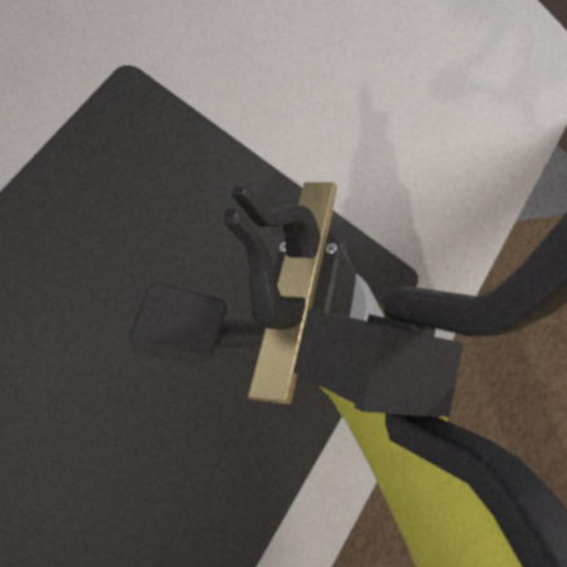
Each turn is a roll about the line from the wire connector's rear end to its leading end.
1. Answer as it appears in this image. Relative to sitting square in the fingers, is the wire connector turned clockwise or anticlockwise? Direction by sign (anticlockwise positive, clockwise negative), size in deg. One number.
-16

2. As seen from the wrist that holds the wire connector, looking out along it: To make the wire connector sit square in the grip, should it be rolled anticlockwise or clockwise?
Anticlockwise

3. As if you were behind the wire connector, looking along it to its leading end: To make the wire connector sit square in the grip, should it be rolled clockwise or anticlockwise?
Anticlockwise

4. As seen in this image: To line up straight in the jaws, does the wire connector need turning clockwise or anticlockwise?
Anticlockwise
